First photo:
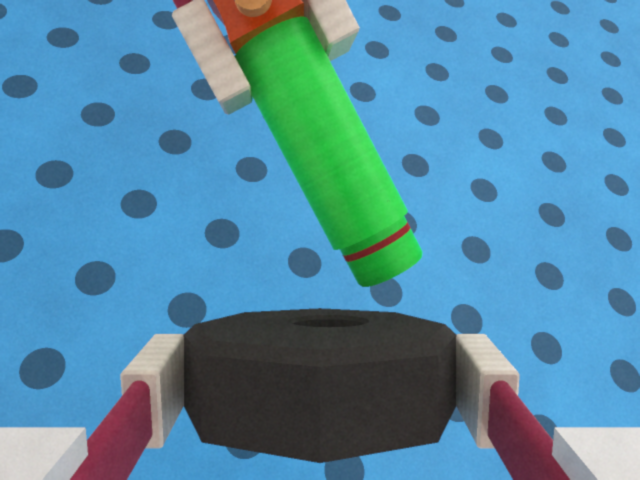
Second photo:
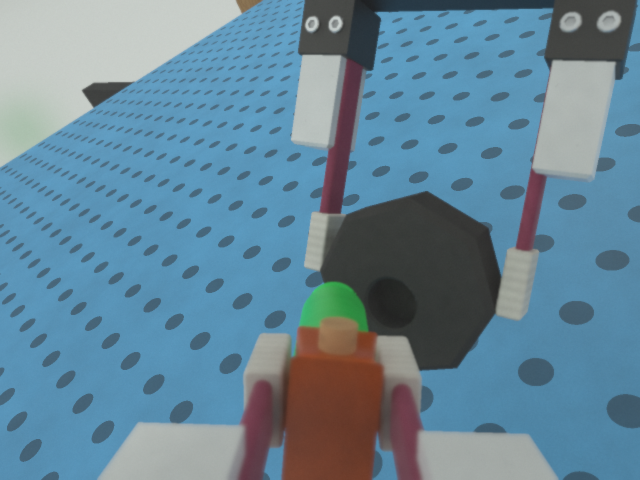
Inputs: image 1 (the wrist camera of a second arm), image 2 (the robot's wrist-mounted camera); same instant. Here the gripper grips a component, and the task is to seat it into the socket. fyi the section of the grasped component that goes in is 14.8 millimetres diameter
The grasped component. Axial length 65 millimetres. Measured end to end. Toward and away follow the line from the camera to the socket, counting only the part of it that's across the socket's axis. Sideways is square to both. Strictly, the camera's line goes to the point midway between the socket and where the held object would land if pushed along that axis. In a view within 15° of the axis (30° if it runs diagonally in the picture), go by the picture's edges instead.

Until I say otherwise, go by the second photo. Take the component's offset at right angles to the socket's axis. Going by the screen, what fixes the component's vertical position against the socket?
Bring it lower
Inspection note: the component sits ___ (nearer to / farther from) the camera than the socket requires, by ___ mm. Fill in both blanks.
Farther from, 9.2 mm
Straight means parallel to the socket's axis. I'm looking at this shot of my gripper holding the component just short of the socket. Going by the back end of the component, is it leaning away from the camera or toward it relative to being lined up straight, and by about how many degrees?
Toward the camera, 24.7°
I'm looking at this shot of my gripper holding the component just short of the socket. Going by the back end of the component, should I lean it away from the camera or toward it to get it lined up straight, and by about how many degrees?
Away from the camera, 24.7°
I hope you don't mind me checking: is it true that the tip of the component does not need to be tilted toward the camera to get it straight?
No
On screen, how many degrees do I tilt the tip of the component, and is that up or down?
15.4°, down
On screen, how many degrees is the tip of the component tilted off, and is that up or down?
15.4°, up
